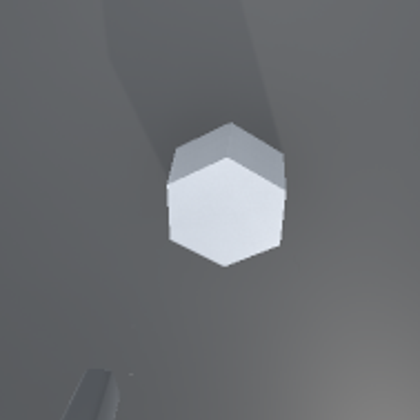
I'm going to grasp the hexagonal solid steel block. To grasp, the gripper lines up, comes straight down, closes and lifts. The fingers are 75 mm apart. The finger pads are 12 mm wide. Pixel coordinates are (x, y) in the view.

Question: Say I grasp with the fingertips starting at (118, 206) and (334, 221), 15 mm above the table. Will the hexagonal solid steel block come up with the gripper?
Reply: Yes.
